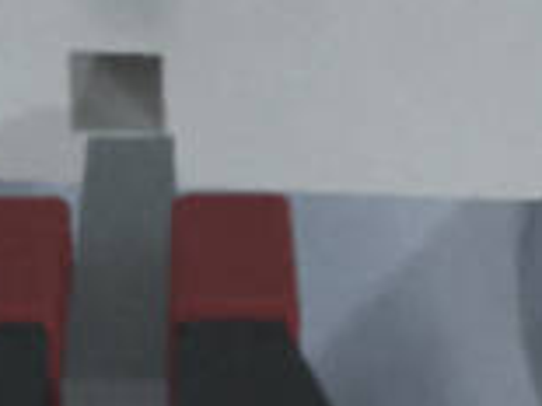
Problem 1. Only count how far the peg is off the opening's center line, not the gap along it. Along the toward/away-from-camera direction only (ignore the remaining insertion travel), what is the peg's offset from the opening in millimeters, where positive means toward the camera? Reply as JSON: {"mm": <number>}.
{"mm": -0.6}

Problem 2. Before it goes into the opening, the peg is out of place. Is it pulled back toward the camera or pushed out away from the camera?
Pushed out

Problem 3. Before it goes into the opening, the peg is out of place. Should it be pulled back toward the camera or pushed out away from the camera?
Pulled back

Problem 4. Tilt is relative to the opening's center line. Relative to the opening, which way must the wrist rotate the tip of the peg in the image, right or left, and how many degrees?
Right, 6 degrees

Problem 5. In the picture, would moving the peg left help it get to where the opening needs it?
Yes

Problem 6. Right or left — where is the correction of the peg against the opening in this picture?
Left

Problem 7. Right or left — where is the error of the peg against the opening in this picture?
Right

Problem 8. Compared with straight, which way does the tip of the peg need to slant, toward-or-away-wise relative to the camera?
Toward the camera

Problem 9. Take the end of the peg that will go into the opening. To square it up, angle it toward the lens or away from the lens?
Toward the lens
